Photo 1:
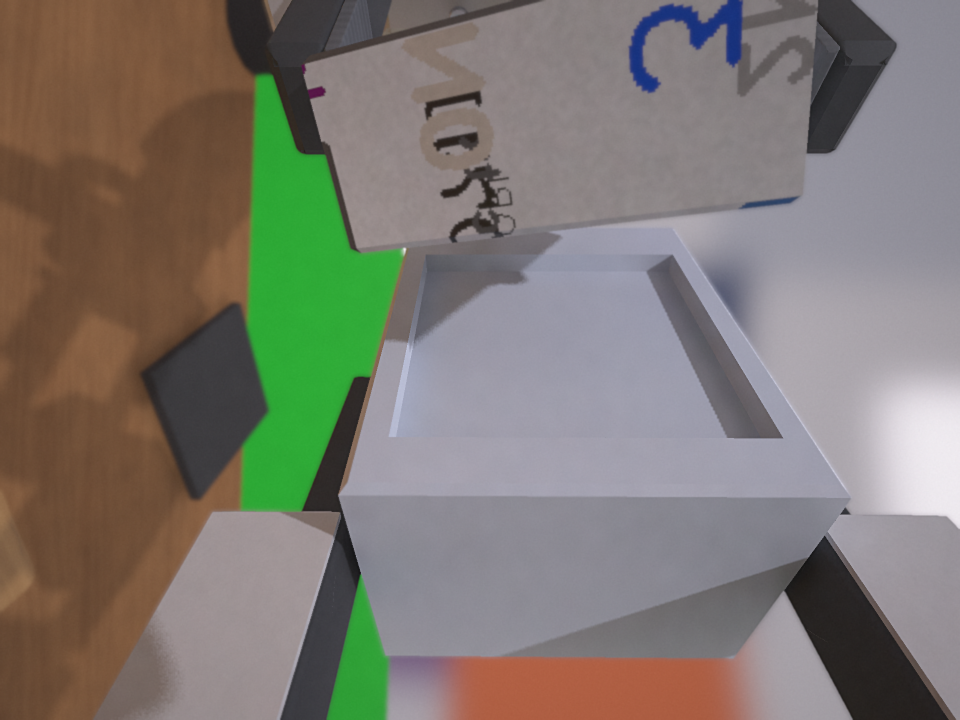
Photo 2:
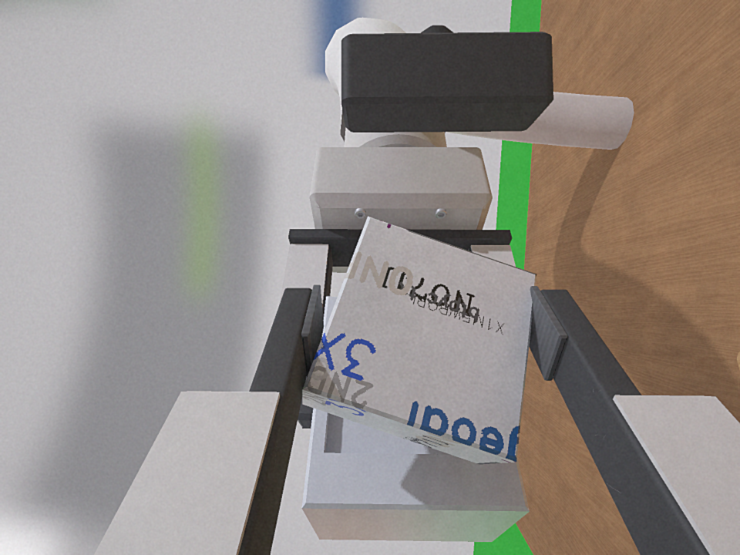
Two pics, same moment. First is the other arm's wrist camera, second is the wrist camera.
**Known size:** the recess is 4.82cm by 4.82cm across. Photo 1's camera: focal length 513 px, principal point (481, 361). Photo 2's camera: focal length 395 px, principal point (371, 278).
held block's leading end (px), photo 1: (573, 200)
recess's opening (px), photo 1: (562, 324)
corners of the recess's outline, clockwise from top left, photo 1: (425, 254), (672, 254), (783, 438), (388, 436)
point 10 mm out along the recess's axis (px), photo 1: (569, 268)
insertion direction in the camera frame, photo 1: [0.00, 0.78, 0.63]
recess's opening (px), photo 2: (407, 373)
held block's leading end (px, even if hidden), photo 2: (412, 349)
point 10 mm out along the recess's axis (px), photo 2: (409, 357)
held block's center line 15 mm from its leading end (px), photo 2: (427, 331)
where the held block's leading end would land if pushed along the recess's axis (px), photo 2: (408, 382)
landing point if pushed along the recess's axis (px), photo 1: (561, 314)
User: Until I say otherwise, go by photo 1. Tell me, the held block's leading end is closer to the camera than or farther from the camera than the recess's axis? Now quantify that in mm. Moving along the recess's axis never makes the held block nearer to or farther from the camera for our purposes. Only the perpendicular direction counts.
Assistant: 2.9 mm farther
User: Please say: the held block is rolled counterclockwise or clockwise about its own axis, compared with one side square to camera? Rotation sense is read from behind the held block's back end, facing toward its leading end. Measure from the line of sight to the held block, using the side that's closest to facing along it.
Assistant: clockwise
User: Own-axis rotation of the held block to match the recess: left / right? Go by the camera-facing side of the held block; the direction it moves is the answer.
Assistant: right
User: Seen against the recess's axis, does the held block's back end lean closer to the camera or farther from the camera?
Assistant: farther
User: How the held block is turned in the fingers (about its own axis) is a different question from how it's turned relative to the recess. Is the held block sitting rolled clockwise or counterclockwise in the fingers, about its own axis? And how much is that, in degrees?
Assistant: 16° clockwise
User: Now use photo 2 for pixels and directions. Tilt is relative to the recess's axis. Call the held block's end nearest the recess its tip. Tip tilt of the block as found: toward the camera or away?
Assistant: As found, the tip is tilted 14° away from the camera.
